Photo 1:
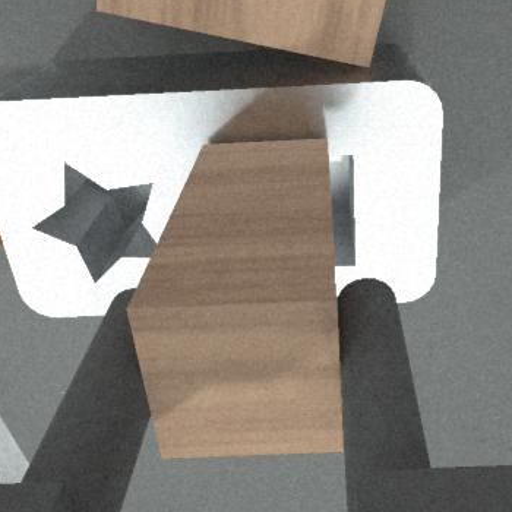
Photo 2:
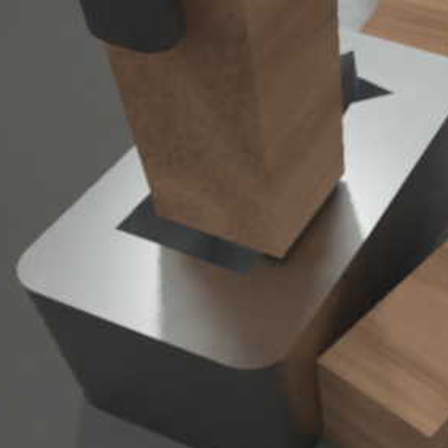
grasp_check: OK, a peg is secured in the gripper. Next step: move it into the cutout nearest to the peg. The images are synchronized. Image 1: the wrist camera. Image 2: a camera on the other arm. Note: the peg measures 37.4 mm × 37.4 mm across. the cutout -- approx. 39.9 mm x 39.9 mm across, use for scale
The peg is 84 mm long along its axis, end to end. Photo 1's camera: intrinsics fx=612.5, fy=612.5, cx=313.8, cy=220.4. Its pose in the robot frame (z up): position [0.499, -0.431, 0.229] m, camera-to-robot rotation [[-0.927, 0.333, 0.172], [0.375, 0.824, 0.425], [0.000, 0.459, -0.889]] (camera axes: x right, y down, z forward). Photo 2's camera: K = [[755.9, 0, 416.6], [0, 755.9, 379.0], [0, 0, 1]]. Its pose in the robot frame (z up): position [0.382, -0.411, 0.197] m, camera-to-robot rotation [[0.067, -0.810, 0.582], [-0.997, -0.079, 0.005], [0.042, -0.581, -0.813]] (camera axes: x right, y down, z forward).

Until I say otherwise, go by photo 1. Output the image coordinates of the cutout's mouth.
(292, 215)
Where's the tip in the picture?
(270, 198)
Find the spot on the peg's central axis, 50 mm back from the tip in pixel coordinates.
(257, 286)
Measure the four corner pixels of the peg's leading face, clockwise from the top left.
(202, 144), (327, 138), (332, 247), (218, 252)
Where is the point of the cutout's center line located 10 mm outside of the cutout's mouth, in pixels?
(291, 230)
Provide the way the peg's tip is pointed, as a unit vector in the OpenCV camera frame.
[0.00, -0.46, 0.89]
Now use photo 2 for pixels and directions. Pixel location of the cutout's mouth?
(219, 205)
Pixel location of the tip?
(254, 193)
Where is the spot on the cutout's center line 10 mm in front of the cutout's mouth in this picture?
(212, 176)
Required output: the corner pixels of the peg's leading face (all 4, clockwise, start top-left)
(230, 136), (345, 172), (281, 258), (157, 215)
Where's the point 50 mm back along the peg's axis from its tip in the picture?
(224, 18)
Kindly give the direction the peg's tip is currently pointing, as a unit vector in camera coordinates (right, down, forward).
[-0.04, 0.58, 0.81]
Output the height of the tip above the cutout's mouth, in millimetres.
1.9 mm
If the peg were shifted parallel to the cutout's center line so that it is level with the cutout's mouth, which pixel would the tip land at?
(255, 198)
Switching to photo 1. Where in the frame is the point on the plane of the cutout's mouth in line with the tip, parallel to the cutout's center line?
(270, 195)
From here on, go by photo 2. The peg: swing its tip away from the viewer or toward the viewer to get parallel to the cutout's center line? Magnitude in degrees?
0°
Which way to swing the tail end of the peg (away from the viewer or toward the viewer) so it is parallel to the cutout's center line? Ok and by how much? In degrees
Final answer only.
0°
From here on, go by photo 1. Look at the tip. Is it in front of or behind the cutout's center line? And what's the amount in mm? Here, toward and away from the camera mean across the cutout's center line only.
in front, 6.4 mm
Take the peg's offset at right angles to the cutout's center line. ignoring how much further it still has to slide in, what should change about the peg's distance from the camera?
make it farther
